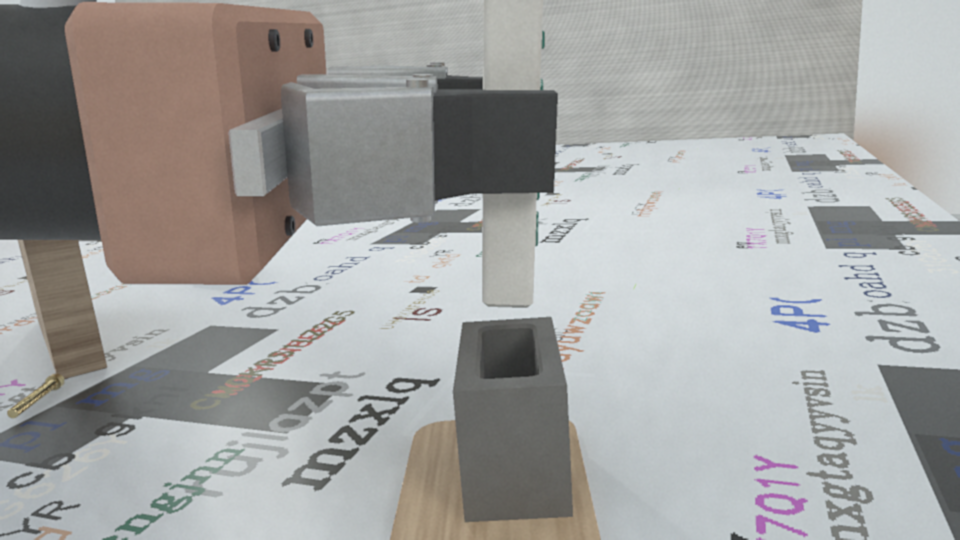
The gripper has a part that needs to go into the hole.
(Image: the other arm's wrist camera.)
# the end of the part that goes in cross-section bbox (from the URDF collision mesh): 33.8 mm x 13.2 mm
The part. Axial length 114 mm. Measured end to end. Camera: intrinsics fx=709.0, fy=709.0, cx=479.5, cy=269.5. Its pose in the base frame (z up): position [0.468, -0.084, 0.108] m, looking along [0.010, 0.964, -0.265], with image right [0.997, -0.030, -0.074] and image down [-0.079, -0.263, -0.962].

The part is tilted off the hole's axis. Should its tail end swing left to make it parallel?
Yes
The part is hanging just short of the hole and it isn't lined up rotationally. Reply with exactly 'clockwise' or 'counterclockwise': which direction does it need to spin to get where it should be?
counterclockwise
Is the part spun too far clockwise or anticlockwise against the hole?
clockwise
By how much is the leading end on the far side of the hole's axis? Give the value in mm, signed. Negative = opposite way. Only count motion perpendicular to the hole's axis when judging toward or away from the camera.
13.9
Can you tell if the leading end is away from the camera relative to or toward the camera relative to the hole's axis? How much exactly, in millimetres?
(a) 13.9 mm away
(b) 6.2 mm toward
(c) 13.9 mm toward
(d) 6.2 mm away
a
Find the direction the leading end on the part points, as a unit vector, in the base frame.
[-0.08, 0.06, -1.00]
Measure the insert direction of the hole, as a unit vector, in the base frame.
[0.00, 0.00, -1.00]
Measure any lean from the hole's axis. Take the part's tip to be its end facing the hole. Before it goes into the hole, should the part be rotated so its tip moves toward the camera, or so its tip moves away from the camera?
It should be rotated so its tip moves toward the camera.
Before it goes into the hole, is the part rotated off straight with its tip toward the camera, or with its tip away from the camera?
It's rotated with its tip away from the camera.
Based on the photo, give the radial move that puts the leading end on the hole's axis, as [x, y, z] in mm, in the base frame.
[-2.2, -13.8, 0.0]
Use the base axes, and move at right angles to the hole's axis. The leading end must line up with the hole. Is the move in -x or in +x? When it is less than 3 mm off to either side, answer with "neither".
neither
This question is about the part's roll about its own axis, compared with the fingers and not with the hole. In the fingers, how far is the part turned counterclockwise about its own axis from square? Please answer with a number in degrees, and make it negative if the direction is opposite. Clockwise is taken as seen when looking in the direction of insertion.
-5
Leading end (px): (509, 286)
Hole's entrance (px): (508, 348)
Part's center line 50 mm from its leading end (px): (513, 101)
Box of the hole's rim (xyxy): [478, 324, 539, 378]
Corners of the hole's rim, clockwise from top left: (481, 327), (532, 324), (539, 374), (478, 378)
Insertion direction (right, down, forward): [0.07, 0.96, 0.26]
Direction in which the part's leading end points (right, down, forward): [-0.01, 0.95, 0.32]
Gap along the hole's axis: 12.7 mm
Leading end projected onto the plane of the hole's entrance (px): (512, 329)
